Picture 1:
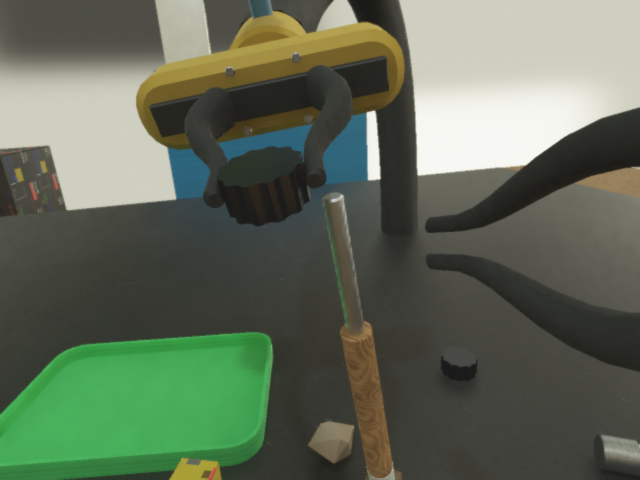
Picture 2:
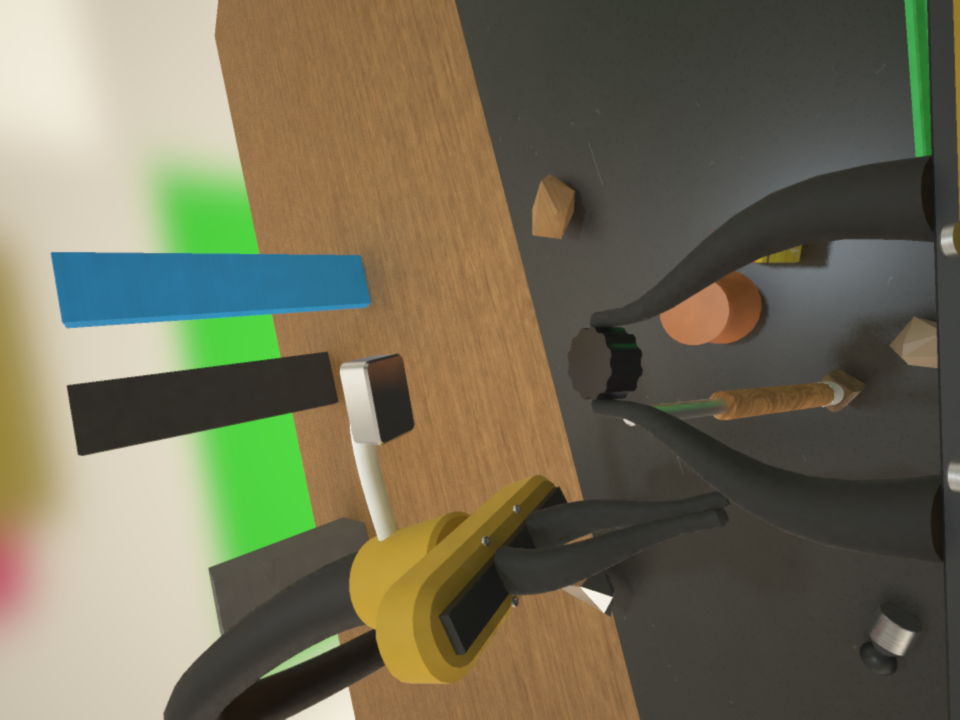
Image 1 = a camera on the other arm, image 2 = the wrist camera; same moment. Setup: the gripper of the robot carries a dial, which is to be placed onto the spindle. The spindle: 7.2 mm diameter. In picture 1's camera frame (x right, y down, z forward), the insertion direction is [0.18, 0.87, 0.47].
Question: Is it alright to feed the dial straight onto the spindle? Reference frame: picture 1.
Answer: Not yet. Swing the dial's back end 7.2° to the far side, pivoting on its leading end. Shift the dial 20.7 mm right and 1.0 mm to the far side. Then slide it straight on.
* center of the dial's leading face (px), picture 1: (270, 202)
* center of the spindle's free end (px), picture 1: (332, 196)
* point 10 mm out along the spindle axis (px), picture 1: (327, 167)
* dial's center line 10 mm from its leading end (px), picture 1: (262, 175)
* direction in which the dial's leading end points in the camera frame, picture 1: [0.18, 0.80, 0.58]
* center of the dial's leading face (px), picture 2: (617, 363)
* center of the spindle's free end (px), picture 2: (628, 416)
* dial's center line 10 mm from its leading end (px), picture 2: (595, 363)
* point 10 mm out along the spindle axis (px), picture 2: (609, 418)
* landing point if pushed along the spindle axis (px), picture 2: (622, 362)
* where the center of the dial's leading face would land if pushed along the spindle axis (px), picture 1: (272, 210)
